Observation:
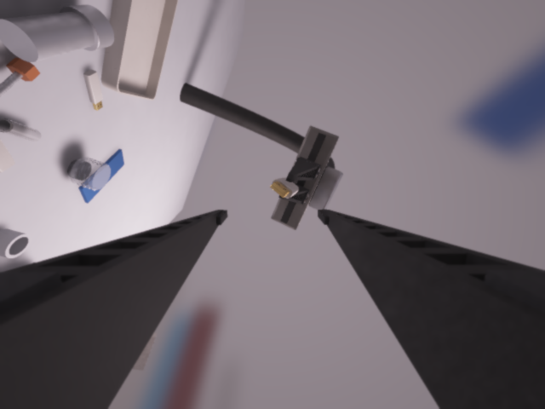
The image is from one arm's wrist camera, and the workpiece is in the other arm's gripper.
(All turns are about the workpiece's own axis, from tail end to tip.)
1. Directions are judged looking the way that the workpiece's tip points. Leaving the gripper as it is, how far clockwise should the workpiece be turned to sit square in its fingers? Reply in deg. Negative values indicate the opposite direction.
15
